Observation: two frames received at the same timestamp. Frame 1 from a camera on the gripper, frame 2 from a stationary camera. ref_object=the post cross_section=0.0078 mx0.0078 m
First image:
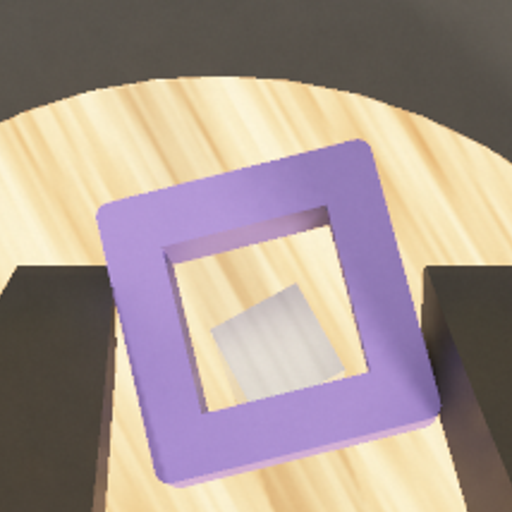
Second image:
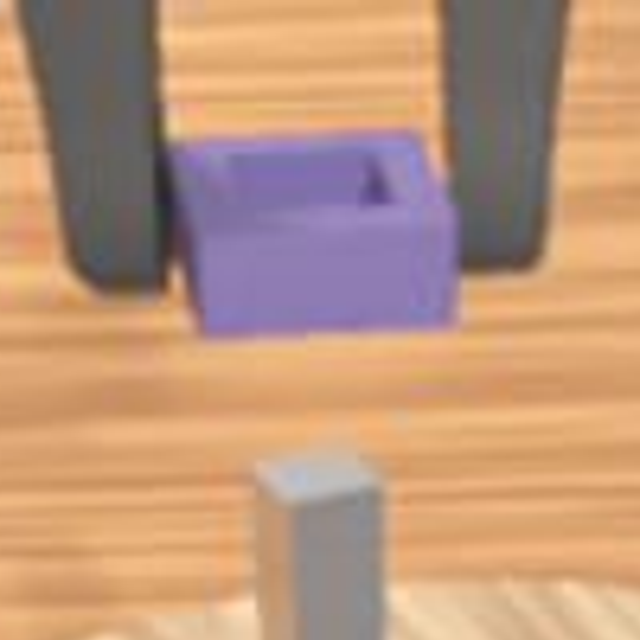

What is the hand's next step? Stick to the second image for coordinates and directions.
Roll the gripped part 15 degrees counterclockwise, as seen from its back end. Then push it straight on.

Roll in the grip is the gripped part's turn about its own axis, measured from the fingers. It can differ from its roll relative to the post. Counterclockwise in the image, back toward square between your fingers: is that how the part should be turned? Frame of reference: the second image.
No

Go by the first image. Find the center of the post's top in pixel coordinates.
(277,349)

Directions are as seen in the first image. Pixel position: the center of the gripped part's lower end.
(270,323)

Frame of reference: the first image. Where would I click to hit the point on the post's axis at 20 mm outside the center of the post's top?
(272,312)

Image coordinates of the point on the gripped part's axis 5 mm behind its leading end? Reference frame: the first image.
(267,314)

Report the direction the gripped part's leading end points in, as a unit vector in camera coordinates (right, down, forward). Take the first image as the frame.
[0.10, 0.25, 0.96]

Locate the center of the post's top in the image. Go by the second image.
(315,473)

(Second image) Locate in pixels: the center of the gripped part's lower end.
(309,283)

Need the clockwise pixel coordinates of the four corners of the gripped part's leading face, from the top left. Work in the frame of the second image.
(166,239), (414,227), (458,327), (198,342)

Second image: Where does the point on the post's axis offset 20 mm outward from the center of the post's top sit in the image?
(304,222)

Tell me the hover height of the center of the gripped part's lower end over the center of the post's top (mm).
15.3 mm

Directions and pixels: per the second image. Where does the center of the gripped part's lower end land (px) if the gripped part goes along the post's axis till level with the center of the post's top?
(318,472)

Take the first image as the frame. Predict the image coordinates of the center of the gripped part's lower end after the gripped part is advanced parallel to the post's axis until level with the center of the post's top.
(274,350)

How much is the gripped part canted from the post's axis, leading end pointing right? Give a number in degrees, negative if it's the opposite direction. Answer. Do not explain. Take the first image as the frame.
2
